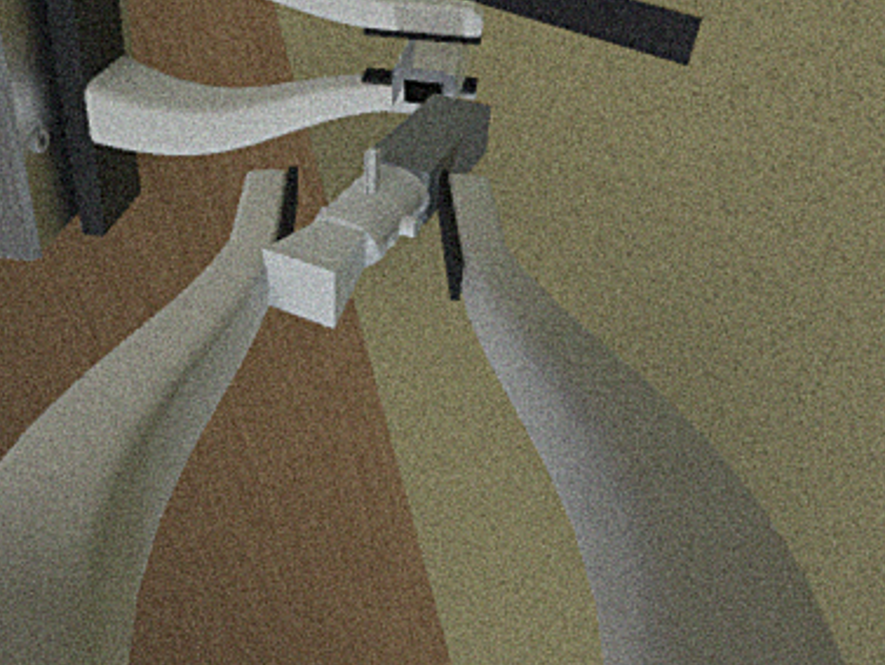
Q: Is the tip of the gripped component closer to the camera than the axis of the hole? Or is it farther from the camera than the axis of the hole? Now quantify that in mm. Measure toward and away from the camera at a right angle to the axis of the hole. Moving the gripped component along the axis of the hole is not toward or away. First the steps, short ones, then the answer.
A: Tip at (473, 108), hole at (423, 93)
Gap along the axis ≈ 5.8 mm
Pushed straight in, it lands at (477, 95)
Its miss has a component of 15.2 px closer to the camera
Scale that way ≈ 5.22 px/mm
Offset = 15.2 / 5.22 = 2.9 mm
Final answer: Closer, 2.9 mm
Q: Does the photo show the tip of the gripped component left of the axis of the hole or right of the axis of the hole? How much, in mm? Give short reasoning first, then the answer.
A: Tip at (473, 108), hole at (423, 93)
Gap along the axis ≈ 5.8 mm
Pushed straight in, it lands at (477, 95)
Its miss has a component of 52.1 px right
Scale that way ≈ 5.7 px/mm
Offset = 52.1 / 5.7 = 9.1 mm
Final answer: Right, 9.1 mm
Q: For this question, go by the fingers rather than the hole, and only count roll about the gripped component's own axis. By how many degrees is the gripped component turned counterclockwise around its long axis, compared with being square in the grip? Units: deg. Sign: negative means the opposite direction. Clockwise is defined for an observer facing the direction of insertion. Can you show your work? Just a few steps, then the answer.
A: Across its tip, its midline runs from (457, 105) to (490, 112)
Square in the fingers, that would run from (457, 105) to (490, 112)
So it's rolled about 0°
Final answer: 0
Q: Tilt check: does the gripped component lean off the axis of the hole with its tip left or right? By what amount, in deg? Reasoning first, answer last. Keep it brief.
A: Tip at (473, 108)
50 mm back along its center line: (329, 256)
If it were straight, that would be at (426, 281)
The difference has a component of 99.4 px left
At about 8.43 px/mm, that's 99.4 / 8.43 = 11.8 mm
Its rear end leans asin(11.8 / 50) = 14° that way, so its tip points right
Final answer: Right, 14°
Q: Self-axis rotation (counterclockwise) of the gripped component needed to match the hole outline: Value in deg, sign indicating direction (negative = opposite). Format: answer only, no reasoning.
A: 0
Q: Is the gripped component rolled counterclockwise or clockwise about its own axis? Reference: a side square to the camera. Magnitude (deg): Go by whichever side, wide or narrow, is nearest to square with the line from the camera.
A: Counterclockwise, 35°
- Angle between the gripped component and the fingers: 27°
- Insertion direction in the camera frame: [0.23, -0.45, 0.86]
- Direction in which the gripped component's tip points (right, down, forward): [0.46, -0.40, 0.79]
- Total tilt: 14°
